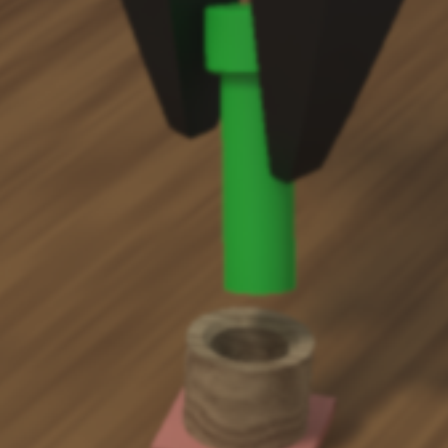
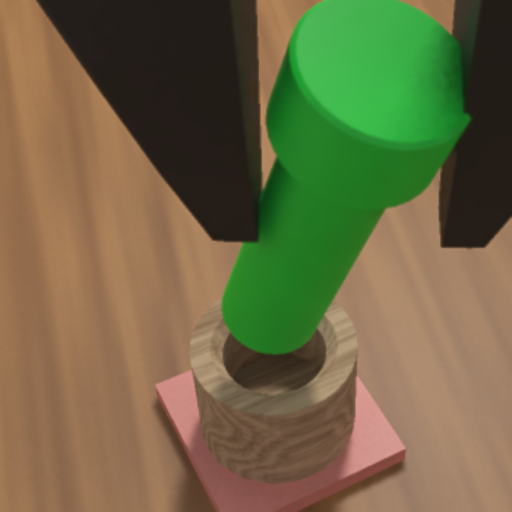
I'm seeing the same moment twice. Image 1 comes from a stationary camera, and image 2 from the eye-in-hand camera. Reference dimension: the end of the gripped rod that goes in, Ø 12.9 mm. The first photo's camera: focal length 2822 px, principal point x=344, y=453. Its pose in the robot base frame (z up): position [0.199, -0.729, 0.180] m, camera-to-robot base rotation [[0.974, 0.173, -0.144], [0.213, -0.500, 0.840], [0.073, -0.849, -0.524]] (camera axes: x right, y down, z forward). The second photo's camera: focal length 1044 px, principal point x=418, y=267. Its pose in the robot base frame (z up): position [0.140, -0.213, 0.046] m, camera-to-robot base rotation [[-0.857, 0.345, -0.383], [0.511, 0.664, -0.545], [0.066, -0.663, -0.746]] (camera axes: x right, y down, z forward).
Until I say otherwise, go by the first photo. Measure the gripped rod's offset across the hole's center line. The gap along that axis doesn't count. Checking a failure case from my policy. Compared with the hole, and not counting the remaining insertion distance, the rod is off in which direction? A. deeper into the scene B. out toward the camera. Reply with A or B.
A

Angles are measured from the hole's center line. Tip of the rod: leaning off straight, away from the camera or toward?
Toward

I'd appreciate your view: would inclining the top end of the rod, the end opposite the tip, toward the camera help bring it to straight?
Yes

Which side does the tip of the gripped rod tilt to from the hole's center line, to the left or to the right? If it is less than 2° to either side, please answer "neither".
right

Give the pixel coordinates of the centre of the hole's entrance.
x=250, y=338

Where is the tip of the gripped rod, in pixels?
x=259, y=287

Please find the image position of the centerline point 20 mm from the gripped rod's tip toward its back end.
x=258, y=176

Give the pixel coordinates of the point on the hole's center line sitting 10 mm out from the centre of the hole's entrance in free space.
x=253, y=289

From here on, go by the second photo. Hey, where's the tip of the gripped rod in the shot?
x=270, y=309

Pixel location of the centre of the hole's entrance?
x=274, y=345

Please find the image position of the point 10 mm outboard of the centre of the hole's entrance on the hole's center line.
x=271, y=298

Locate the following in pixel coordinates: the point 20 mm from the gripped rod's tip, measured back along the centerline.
x=308, y=231

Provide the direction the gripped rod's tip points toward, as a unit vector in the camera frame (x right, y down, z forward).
[-0.33, 0.48, 0.81]

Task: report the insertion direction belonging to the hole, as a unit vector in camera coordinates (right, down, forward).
[-0.07, 0.66, 0.75]

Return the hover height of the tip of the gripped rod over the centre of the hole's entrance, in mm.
9.8

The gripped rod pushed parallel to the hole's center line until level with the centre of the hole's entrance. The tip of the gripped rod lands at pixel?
x=273, y=354

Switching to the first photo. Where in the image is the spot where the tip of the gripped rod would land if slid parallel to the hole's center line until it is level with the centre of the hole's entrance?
x=256, y=335

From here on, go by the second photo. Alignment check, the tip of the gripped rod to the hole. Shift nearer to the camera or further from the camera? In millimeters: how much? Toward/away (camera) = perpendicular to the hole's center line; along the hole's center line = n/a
1.6 mm further

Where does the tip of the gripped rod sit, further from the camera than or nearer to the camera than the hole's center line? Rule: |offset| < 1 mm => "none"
nearer
